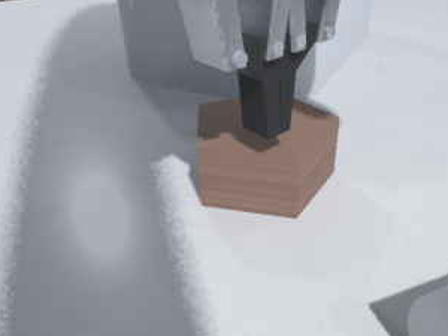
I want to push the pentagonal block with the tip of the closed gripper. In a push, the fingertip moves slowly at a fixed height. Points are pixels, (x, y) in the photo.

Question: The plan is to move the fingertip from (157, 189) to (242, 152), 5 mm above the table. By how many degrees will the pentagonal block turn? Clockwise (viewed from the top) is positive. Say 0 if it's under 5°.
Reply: 37
